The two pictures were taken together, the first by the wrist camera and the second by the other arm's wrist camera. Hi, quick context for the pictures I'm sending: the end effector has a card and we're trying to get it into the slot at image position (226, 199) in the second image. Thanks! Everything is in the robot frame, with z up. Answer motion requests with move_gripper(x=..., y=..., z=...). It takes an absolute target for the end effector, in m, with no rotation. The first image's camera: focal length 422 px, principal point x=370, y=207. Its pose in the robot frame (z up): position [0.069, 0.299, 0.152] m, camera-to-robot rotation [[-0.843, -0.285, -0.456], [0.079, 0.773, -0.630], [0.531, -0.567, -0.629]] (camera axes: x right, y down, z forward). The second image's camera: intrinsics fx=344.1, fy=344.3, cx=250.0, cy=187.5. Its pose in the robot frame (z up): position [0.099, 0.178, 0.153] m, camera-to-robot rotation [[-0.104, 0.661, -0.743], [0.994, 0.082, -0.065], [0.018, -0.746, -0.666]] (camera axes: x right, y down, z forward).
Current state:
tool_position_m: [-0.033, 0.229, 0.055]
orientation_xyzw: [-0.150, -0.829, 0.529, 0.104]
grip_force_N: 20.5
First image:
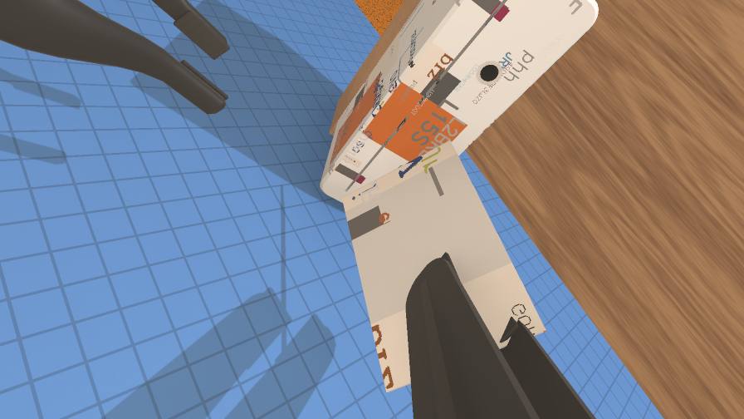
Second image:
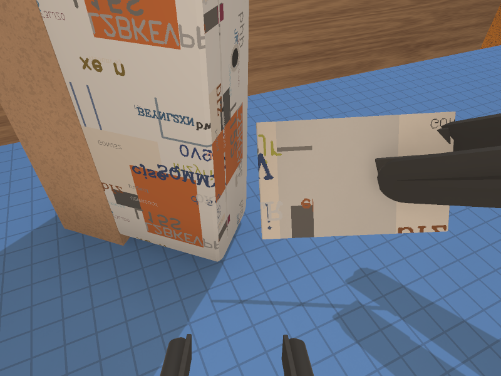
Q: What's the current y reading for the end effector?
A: 0.229

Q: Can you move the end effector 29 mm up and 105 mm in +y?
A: move_gripper(x=-0.033, y=0.334, z=0.084)
